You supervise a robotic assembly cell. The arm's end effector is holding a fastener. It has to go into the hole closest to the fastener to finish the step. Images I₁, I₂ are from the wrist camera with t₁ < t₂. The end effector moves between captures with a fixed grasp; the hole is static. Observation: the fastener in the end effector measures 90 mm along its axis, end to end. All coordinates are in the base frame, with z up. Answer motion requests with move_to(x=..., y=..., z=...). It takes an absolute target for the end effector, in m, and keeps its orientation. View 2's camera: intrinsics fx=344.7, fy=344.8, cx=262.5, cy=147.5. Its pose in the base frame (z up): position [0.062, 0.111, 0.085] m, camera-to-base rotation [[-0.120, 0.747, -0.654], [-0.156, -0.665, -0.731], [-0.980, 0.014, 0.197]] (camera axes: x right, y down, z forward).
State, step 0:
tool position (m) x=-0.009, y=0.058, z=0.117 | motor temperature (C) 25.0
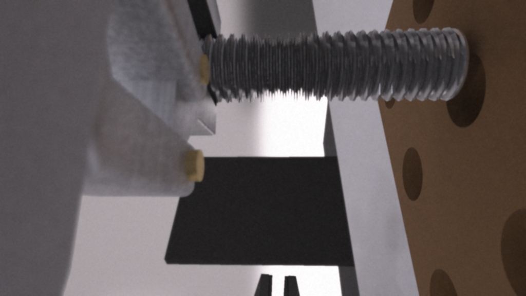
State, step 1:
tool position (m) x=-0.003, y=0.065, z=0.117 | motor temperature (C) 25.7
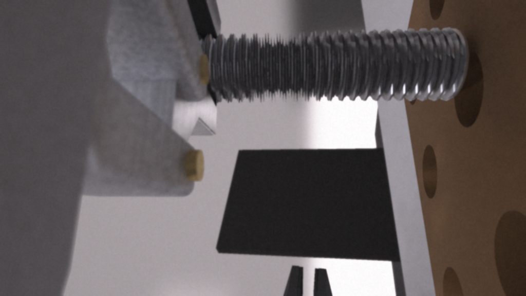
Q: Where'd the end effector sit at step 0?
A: x=-0.009, y=0.058, z=0.117
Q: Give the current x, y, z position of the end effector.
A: x=-0.003, y=0.065, z=0.117
